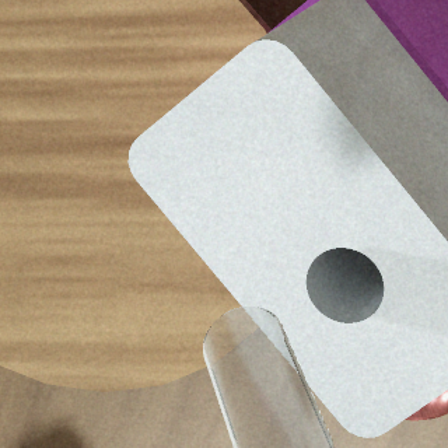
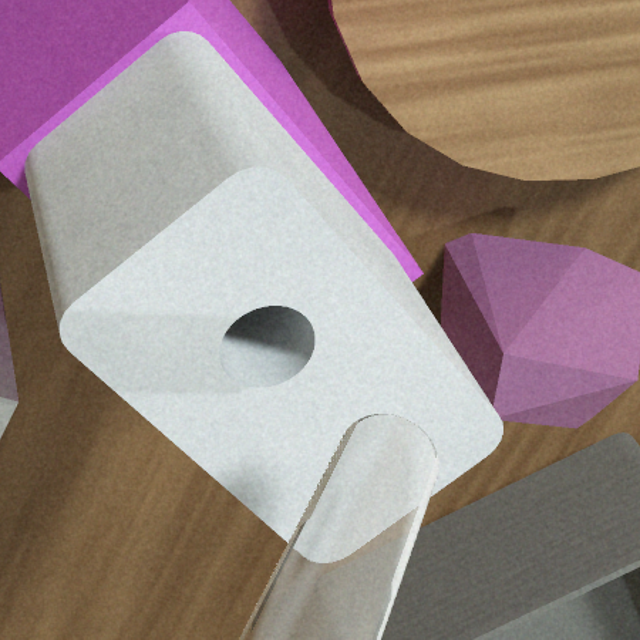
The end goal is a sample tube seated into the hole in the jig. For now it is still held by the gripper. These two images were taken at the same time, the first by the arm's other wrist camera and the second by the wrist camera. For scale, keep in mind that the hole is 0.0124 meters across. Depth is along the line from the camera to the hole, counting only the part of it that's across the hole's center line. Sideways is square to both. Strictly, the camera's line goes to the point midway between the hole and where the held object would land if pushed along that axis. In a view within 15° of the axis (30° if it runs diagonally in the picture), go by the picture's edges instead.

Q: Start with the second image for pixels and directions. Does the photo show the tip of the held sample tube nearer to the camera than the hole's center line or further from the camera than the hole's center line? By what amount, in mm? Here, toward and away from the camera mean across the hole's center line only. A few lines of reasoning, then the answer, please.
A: The second image: leading end at (389, 455), hole at (267, 347)
The first image: leading end at (242, 338), hole at (344, 285)
Let g be the gap along the axis, d the offset away from the second image's camera, and s the offset to the right in the second image
s ≈ 7.5 mm
In the second image it looks 16.7 mm out along the axis: 0.61 g + 0.79 d - 0.03 s = 16.7
In the first image it looks 13.8 mm out along the axis: 0.46 g - 0.48 d + 0.75 s = 13.8
Solving: g = 22.2 mm, d = 4.3 mm
Answer: further, 4.3 mm
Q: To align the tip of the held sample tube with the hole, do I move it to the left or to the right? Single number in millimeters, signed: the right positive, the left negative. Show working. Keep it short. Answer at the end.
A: Leading end at (389, 455), hole at (267, 347)
Gap along the axis ≈ 22.1 mm
Pushed straight in, it lands at (332, 345)
Its miss has a component of 59.6 px to the right
Scale that way ≈ 7.96 px/mm
Offset = 59.6 / 7.96 = 7.5 mm
Answer: -7.5
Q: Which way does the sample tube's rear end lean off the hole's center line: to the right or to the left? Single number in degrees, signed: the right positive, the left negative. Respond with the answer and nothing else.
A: -23
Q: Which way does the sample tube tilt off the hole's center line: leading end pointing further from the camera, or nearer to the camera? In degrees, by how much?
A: further, 23°
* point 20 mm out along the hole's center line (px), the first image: (306, 341)
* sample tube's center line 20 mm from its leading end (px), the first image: (275, 426)
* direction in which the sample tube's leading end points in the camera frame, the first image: [-0.36, -0.38, 0.85]
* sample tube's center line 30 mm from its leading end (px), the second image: (326, 604)
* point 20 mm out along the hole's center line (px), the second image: (311, 447)
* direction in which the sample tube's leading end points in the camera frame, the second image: [0.33, -0.33, 0.88]
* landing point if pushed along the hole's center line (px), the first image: (291, 277)
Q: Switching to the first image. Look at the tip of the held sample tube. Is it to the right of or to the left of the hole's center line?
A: left
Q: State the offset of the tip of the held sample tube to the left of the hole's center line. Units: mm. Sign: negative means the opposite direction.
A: 8.5
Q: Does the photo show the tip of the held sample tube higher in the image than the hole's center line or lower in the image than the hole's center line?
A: higher
